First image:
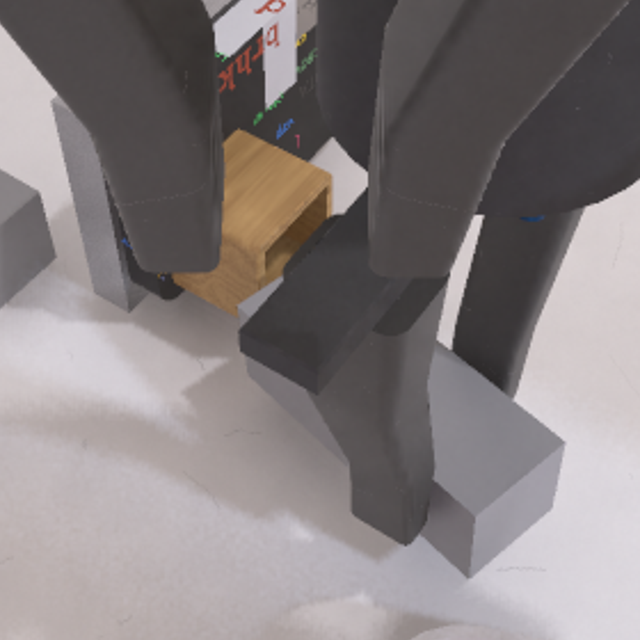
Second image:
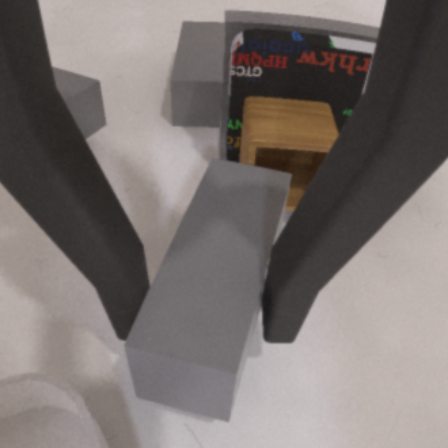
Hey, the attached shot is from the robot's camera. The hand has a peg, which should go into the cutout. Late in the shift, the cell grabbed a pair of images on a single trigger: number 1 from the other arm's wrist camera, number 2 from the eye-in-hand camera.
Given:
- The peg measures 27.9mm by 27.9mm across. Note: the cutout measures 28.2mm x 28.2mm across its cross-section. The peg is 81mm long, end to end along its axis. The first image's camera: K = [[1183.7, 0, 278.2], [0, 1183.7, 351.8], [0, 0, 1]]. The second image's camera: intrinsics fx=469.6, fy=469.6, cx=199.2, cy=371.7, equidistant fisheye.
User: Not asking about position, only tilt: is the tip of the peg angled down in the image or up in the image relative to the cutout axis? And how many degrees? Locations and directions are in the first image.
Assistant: 10.0 deg up
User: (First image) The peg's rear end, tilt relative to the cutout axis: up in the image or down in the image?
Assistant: Down
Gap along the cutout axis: 7 mm
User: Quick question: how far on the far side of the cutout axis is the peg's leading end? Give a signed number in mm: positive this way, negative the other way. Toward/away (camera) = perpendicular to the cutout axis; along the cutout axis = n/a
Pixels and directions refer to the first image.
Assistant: -6
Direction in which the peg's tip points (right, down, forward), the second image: [0.28, -0.83, 0.48]
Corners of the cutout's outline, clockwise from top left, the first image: (327, 184), (326, 255), (267, 321), (264, 252)
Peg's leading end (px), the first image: (284, 312)
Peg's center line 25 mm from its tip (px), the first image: (349, 368)
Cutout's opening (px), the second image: (290, 179)
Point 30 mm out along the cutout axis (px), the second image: (299, 238)
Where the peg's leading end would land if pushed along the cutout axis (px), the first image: (262, 301)
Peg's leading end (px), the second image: (248, 196)
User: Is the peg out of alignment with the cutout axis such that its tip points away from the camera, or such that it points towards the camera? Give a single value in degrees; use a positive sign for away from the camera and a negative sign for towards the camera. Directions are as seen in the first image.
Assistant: 11.8
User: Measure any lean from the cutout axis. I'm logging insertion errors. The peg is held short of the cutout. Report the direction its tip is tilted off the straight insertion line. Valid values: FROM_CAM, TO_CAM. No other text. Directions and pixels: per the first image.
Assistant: FROM_CAM
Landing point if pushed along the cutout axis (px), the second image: (247, 184)
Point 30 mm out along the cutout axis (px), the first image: (393, 304)
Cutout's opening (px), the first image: (297, 254)
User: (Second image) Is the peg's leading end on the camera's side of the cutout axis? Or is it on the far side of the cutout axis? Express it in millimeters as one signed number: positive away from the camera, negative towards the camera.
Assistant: 1
